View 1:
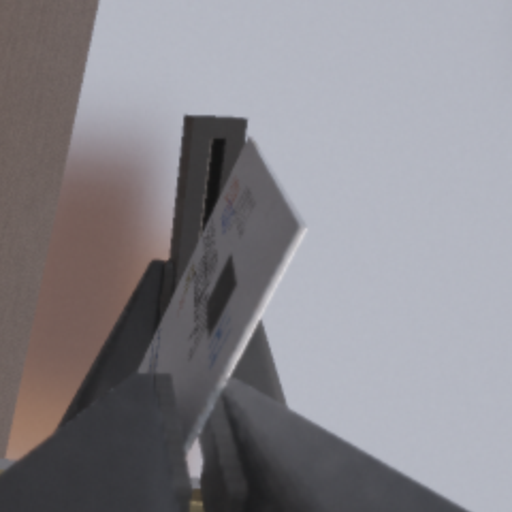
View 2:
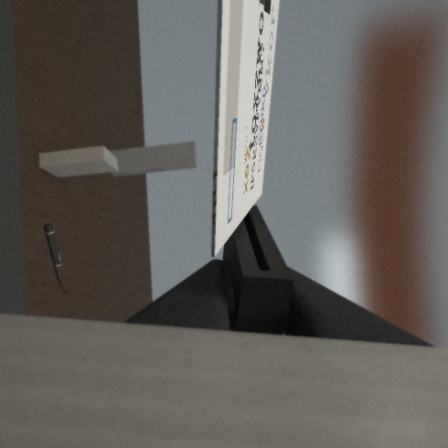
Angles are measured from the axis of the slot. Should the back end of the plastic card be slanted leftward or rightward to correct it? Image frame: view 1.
It should be slanted rightward.
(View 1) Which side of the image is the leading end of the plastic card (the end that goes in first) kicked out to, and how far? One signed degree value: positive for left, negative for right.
-3°
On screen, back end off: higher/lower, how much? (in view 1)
Lower, 4°
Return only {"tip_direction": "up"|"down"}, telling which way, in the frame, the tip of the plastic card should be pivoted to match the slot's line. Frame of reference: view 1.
{"tip_direction": "down"}
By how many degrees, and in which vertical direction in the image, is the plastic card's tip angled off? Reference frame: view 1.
4° up
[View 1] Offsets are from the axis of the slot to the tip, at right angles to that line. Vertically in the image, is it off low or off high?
High
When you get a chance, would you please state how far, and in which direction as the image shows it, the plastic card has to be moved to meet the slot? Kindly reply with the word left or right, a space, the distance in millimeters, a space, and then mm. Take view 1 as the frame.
right 2.8 mm
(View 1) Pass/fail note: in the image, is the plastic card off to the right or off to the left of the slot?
Off to the left
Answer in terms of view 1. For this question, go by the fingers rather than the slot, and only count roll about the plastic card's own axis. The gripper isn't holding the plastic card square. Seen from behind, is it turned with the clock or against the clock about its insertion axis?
It's turned with the clock.
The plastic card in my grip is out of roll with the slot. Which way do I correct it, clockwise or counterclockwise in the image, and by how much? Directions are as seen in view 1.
Counterclockwise, by 18°.
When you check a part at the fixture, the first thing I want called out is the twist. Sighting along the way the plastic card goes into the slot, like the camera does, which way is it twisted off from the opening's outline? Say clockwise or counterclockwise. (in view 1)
clockwise
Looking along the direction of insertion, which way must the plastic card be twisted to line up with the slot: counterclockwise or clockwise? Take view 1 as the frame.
counterclockwise
